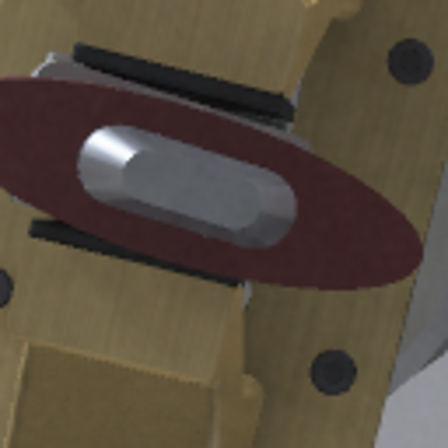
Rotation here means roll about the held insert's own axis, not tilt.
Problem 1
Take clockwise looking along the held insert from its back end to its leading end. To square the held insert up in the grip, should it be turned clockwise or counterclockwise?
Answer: clockwise
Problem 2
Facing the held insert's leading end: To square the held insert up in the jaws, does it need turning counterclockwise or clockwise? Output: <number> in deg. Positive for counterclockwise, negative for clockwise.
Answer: +3
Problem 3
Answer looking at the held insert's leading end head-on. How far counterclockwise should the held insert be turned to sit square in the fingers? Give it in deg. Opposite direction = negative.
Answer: +3
